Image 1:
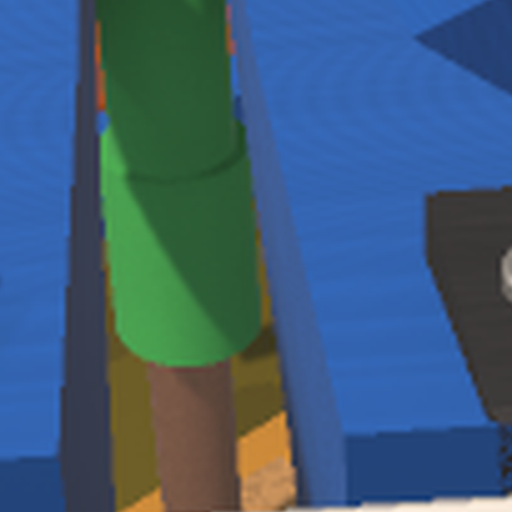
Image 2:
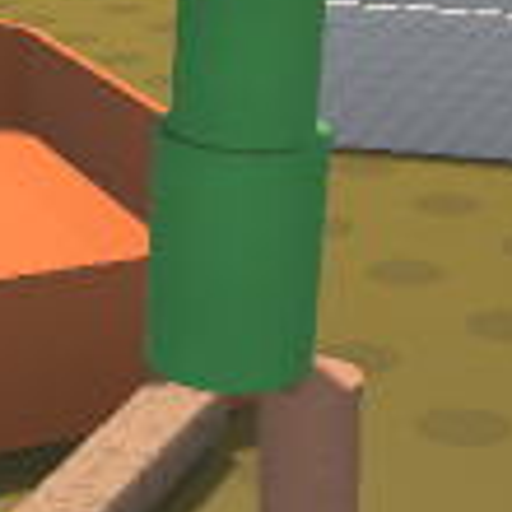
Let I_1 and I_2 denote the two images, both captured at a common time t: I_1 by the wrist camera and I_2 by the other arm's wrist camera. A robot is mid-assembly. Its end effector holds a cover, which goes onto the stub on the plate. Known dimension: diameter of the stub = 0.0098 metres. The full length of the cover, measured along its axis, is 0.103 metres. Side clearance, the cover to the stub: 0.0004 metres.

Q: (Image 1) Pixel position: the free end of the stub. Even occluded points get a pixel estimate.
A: (181, 280)
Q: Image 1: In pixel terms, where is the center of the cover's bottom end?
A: (188, 322)
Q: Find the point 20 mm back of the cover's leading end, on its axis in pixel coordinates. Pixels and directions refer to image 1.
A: (174, 166)
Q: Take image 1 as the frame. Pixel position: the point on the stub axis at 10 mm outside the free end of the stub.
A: (175, 209)
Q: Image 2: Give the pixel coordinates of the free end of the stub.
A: (310, 375)
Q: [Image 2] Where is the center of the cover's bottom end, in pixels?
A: (228, 360)
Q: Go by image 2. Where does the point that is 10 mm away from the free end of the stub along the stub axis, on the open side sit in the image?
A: (311, 275)
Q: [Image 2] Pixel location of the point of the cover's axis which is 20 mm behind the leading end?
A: (241, 159)
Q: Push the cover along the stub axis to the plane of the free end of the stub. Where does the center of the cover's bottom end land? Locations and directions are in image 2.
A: (228, 367)
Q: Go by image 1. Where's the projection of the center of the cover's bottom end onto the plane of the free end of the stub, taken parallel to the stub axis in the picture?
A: (189, 327)
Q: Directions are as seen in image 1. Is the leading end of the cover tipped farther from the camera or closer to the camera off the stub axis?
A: Closer
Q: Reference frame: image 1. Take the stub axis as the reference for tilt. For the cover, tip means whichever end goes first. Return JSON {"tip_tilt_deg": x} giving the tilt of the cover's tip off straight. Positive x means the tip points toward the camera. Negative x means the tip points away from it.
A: {"tip_tilt_deg": 4}
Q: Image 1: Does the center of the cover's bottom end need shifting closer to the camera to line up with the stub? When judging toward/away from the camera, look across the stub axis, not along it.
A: No
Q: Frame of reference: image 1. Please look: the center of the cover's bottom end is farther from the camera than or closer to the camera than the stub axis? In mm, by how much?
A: 8.0 mm closer
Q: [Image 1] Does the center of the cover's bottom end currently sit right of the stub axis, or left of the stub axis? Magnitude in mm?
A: 0.4 mm right
